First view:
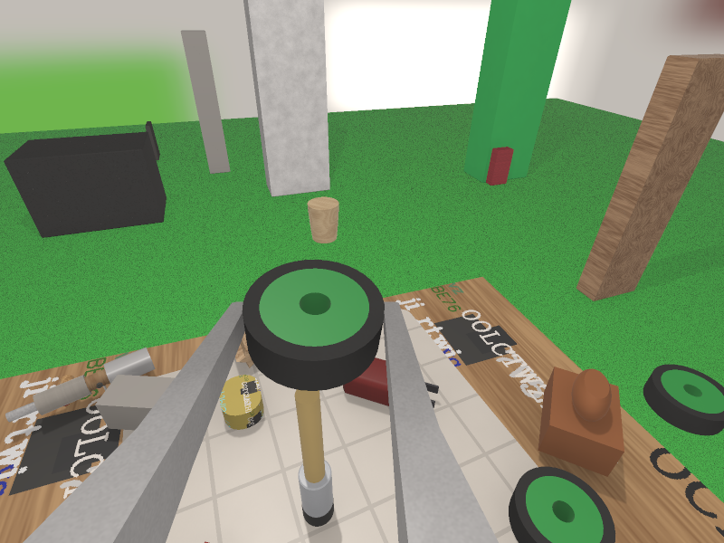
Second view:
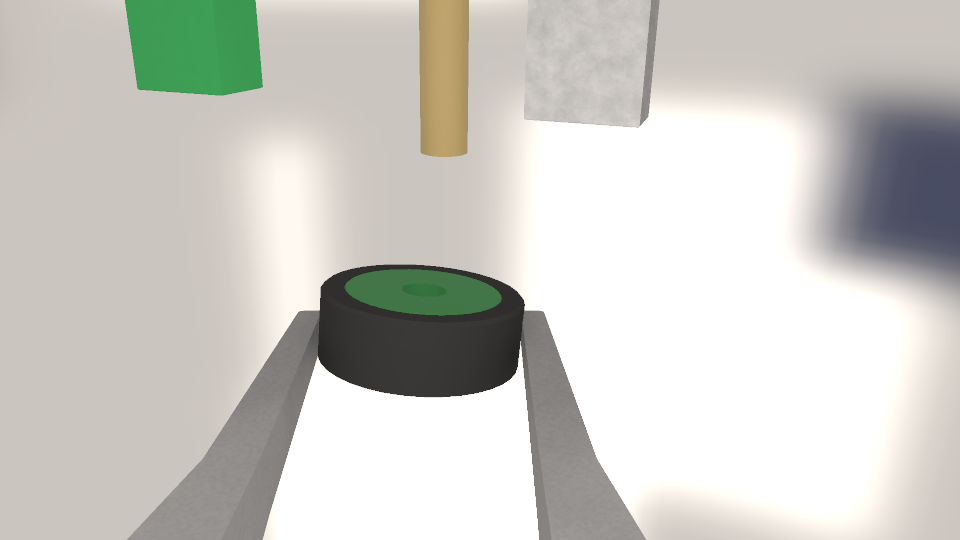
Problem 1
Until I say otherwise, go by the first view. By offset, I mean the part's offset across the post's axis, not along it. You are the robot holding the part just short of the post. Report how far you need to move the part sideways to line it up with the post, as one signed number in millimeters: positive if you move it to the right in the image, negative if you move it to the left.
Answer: -5 mm

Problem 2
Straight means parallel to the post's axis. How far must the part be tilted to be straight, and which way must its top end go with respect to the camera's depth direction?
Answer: 7 degrees, top end away from the camera

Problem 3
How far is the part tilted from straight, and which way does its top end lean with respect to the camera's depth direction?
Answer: 7 degrees, top end toward the camera

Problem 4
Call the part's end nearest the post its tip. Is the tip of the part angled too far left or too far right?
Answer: Too far left

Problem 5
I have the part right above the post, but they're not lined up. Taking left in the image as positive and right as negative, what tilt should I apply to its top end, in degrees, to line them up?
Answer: 3°

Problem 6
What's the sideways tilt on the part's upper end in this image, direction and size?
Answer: Right, 3°
